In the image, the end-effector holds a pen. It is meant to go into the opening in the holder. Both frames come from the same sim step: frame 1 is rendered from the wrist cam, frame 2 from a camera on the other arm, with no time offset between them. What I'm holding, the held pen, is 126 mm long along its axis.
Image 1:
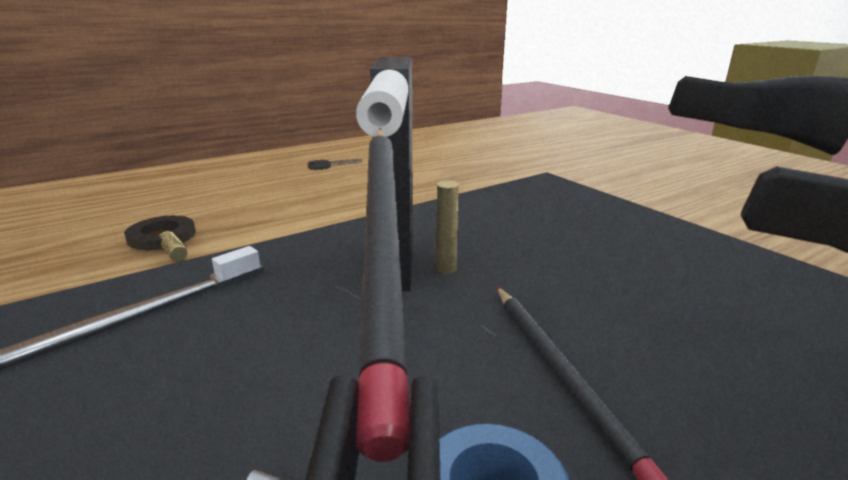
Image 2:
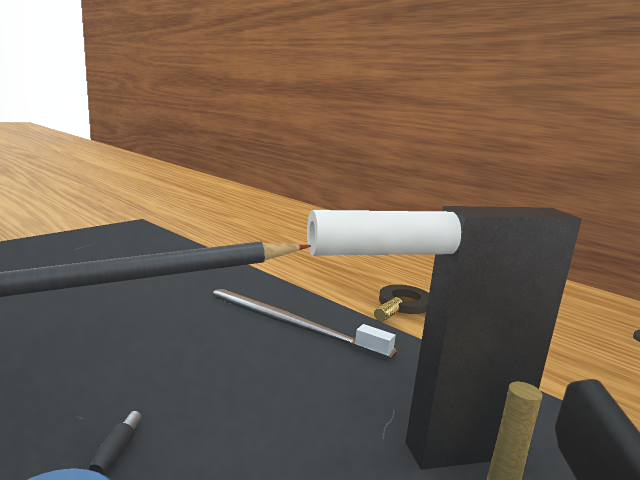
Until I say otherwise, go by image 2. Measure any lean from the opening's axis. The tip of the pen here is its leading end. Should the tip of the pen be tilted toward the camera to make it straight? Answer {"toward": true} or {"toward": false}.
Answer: {"toward": true}
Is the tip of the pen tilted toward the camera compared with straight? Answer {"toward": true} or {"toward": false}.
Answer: {"toward": false}
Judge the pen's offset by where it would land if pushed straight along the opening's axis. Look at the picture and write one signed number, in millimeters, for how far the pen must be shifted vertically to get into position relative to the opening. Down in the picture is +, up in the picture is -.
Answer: -4.5 mm
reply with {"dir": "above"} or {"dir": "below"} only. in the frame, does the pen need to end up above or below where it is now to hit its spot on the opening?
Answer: {"dir": "above"}
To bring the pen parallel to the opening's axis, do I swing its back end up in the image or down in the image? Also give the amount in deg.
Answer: up, 7 degrees
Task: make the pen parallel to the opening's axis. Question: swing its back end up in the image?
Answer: yes
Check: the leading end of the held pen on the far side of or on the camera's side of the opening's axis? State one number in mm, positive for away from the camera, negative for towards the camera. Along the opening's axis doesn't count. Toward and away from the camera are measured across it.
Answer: +1.3
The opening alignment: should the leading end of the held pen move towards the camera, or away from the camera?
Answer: towards
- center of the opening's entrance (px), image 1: (379, 114)
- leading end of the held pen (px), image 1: (380, 128)
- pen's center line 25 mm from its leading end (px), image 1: (380, 156)
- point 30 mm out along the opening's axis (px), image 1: (370, 136)
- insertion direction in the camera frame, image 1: [0.01, -0.43, 0.90]
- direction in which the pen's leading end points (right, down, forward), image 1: [-0.08, -0.51, 0.86]
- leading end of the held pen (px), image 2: (310, 245)
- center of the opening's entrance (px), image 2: (312, 232)
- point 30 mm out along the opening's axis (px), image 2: (223, 232)
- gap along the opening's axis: 0.2 mm
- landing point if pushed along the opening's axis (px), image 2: (311, 245)
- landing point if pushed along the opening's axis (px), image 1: (380, 128)
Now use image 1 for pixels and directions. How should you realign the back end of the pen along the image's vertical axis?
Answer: Tilt it up
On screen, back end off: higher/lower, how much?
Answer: Lower, 5°
